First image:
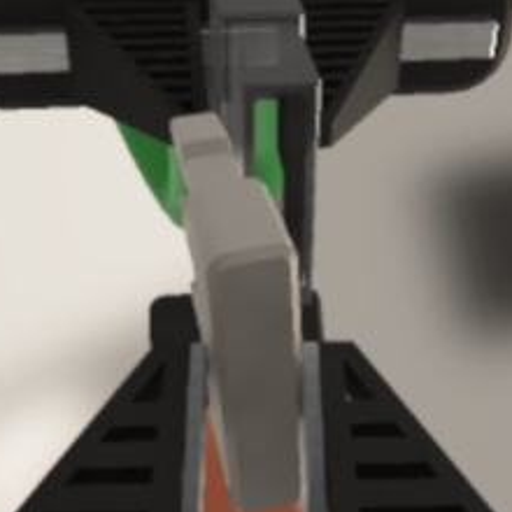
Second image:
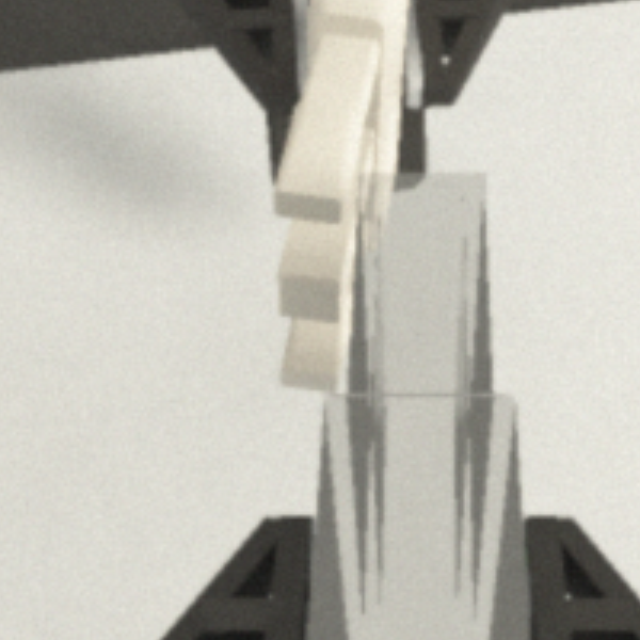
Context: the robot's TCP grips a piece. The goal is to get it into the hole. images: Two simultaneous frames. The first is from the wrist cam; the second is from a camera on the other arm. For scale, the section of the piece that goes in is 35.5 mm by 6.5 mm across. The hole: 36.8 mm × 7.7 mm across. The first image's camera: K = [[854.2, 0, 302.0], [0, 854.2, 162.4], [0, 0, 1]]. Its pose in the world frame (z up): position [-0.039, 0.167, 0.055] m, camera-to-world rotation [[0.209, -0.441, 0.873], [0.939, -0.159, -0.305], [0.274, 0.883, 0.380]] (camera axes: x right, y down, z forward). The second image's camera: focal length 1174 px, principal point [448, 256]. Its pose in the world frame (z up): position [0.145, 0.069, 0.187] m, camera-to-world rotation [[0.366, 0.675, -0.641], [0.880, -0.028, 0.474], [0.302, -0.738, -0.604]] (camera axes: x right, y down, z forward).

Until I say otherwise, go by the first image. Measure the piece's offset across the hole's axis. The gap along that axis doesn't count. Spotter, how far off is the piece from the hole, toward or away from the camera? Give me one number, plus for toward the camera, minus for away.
+2.2 mm
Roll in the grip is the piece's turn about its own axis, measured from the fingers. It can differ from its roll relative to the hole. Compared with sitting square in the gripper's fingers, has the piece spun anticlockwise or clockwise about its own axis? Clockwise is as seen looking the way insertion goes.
Anticlockwise
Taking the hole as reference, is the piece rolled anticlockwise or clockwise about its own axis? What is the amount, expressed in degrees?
4° anticlockwise
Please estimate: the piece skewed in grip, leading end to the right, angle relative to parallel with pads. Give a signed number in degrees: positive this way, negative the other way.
-13
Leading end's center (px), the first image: [203, 210]
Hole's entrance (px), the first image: [279, 203]
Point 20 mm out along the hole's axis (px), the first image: [299, 283]
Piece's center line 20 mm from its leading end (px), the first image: [230, 292]
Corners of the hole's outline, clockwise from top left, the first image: [254, 95], [308, 93], [301, 297], [254, 301]
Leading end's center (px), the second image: [307, 301]
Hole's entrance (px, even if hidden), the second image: [420, 311]
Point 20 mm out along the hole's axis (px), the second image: [421, 174]
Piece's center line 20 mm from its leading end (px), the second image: [340, 167]
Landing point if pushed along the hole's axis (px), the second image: [306, 314]
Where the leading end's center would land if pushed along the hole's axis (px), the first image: [202, 204]
